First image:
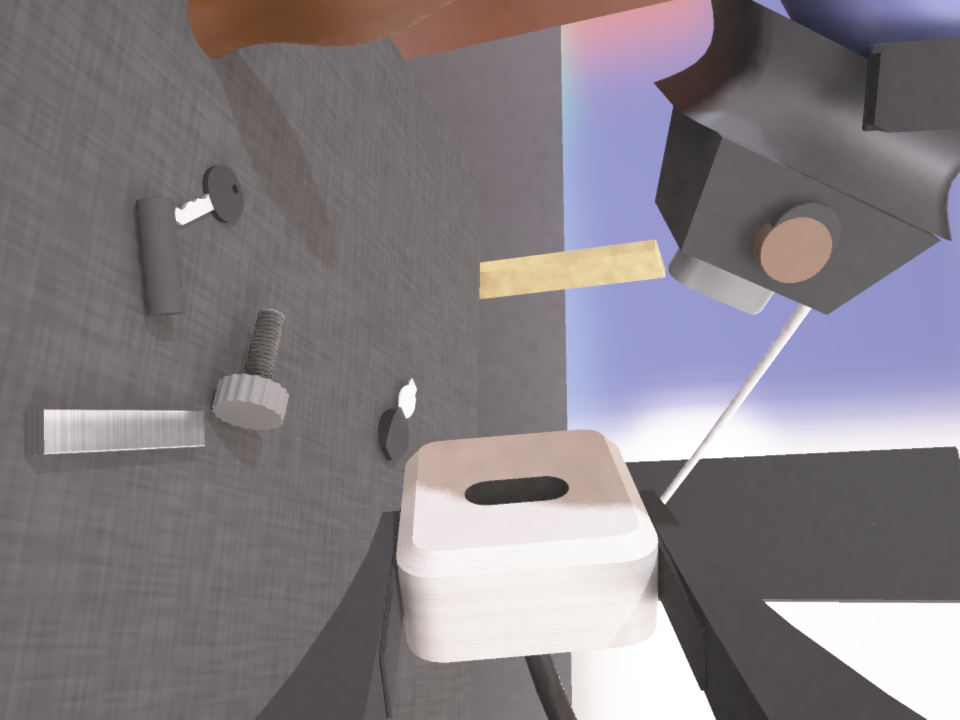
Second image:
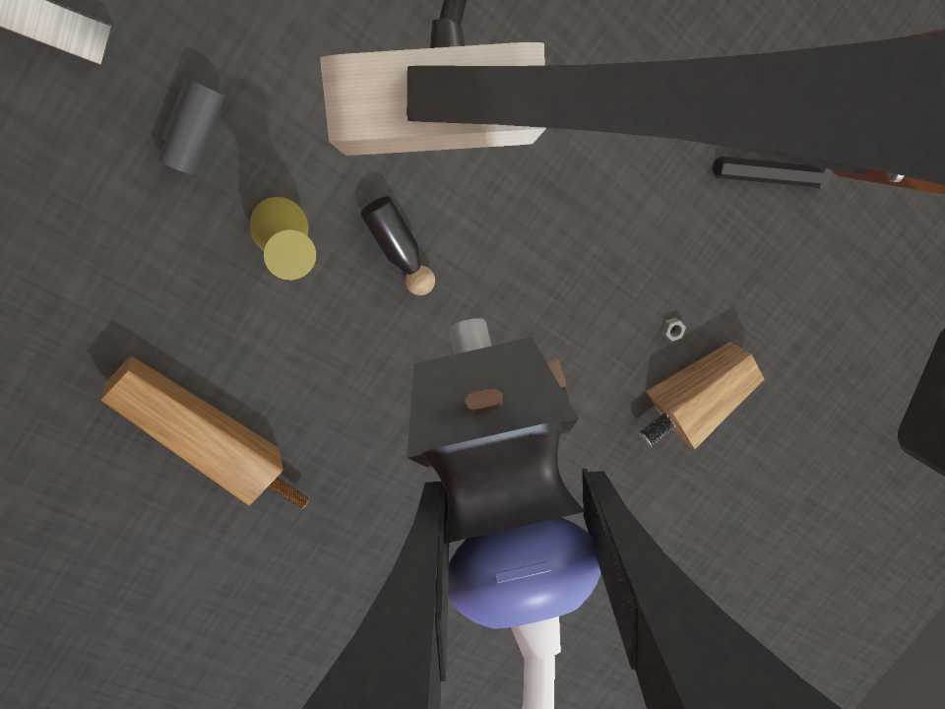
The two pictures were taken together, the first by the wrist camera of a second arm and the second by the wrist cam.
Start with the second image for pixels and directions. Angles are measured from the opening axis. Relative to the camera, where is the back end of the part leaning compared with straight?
Toward the camera
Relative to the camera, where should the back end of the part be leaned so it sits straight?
Away from the camera
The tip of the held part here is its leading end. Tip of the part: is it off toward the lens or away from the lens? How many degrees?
Away from the lens, 28.1°
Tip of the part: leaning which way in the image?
Left
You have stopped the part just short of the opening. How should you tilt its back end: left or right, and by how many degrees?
Left, 8.8°
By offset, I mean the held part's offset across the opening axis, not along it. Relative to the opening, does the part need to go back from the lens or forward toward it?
Back from the lens, 28.0 mm.
